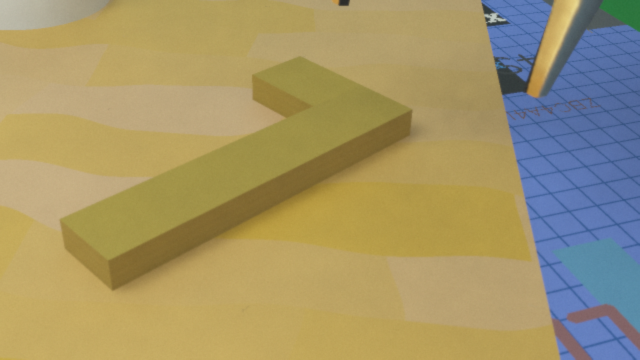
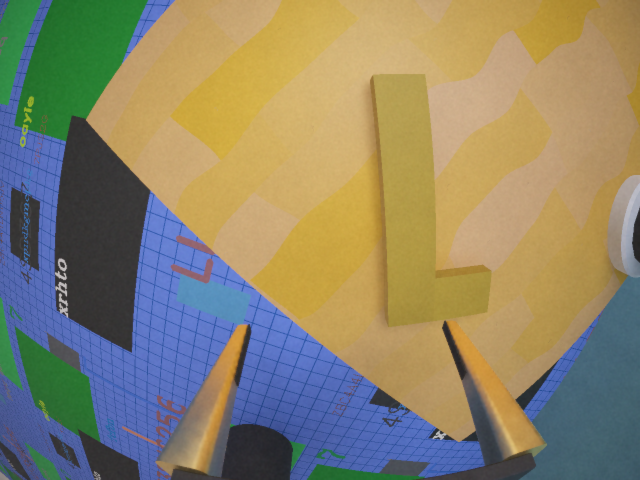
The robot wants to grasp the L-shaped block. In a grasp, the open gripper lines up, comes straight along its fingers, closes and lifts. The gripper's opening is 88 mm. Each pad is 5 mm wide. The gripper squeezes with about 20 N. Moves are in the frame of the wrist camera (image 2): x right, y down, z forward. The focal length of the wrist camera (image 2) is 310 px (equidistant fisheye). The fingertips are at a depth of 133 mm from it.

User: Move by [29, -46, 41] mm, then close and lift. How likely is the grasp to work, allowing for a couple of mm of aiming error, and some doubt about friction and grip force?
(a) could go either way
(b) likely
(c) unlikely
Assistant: b

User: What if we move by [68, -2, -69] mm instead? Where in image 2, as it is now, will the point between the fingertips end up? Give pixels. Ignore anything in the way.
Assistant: [586, 363]

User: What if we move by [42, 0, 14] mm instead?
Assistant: [428, 317]

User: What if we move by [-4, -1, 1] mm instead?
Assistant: [339, 326]
